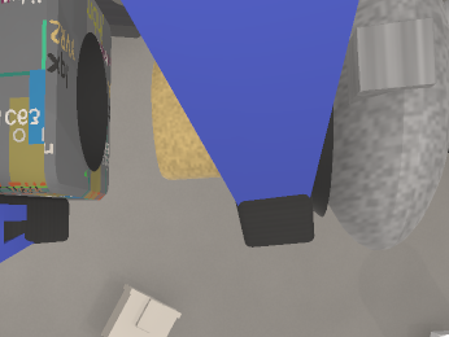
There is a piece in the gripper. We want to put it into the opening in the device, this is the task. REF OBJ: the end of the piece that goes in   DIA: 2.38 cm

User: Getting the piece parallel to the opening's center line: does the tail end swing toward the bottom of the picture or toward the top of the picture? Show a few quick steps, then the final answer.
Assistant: Tip at (161, 118)
30 mm back along its center line: (337, 101)
If it were straight, that would be at (336, 111)
The difference has a component of 10.5 px toward the top of the picture
At about 5.86 px/mm, that's 10.5 / 5.86 = 1.8 mm
Its tail end leans asin(1.8 / 30) = 3° that way, so its tip points toward the bottom of the picture
Answer: down
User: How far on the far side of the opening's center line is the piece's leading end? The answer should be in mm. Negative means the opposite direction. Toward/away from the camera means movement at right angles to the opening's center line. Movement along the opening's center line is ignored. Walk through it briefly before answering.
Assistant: Tip at (161, 118), opening at (93, 103)
Gap along the axis ≈ 11.4 mm
Pushed straight in, it lands at (103, 121)
Its miss has a component of 8.8 px further from the camera
Scale that way ≈ 1.14 px/mm
Offset = 8.8 / 1.14 = 7.7 mm
Answer: 7.7
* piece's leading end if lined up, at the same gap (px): (156, 100)
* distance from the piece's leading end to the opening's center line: 8.4 mm
